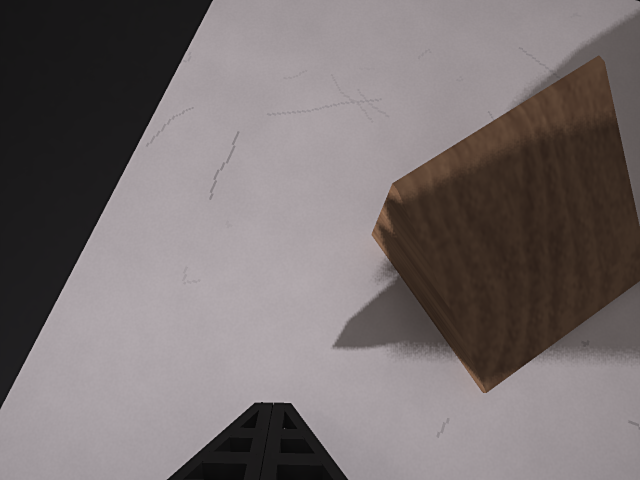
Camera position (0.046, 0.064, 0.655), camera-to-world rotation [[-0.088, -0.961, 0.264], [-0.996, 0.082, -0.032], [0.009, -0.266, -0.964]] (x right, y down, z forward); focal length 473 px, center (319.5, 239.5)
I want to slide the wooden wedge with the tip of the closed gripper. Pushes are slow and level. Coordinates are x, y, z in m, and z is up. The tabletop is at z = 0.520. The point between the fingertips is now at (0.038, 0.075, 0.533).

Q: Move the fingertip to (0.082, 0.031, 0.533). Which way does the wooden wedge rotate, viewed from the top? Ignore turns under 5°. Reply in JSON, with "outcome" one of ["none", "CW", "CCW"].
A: {"outcome": "CW"}

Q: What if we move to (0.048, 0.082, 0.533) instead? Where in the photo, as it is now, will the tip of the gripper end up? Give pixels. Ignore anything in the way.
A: (244, 368)

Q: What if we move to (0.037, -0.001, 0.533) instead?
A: (581, 384)

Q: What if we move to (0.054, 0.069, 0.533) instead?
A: (293, 339)
